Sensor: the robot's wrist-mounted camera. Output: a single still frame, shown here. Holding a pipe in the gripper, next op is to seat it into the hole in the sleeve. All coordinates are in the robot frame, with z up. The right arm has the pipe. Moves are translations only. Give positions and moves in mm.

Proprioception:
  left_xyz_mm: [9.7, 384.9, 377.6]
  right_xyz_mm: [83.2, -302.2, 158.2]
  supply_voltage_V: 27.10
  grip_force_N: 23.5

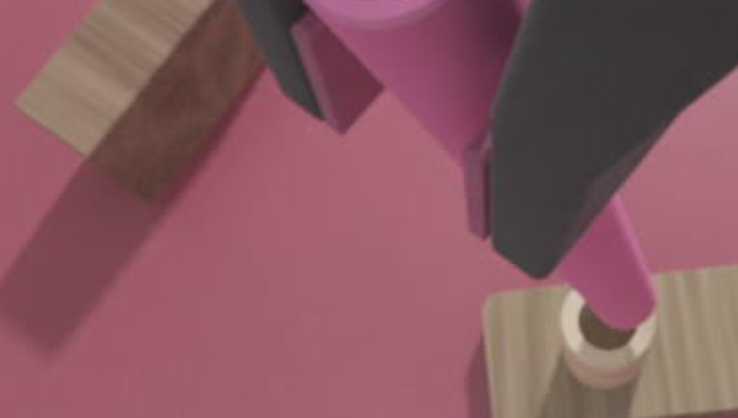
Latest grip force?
23.5 N

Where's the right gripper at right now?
[83.2, -302.2, 158.2]
